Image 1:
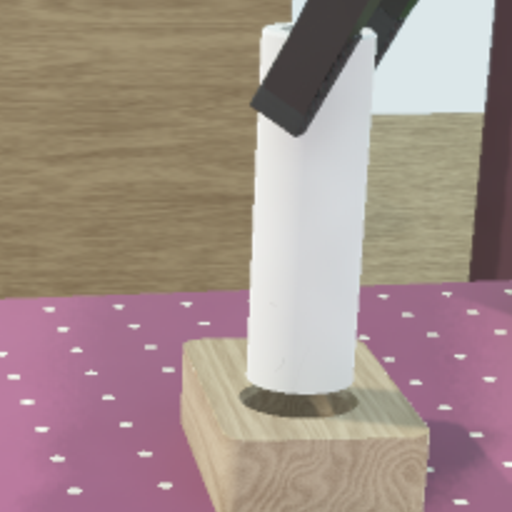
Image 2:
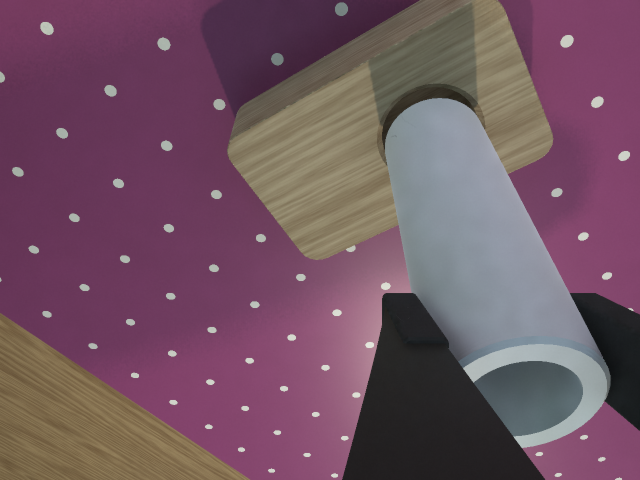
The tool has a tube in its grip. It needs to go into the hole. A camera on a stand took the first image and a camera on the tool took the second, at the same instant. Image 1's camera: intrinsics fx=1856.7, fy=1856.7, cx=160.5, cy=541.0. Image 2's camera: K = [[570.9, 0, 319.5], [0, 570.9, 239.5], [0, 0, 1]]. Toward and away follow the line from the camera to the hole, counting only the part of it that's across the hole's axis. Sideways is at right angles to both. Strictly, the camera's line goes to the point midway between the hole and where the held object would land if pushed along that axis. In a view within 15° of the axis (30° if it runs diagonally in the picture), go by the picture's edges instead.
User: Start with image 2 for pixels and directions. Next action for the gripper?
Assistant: It's lined up and straight, so slide it straight in.
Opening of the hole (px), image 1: (298, 399)
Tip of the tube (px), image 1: (299, 377)
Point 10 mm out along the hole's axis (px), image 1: (300, 368)
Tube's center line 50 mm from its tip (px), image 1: (308, 220)
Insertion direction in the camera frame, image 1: [-0.03, 0.92, 0.39]
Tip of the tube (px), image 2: (433, 144)
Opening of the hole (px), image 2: (430, 135)
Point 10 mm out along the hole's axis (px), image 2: (435, 148)
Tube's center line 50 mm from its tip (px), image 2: (463, 230)
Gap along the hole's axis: 7.1 mm
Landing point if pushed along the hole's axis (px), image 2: (430, 135)
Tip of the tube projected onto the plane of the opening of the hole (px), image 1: (298, 399)
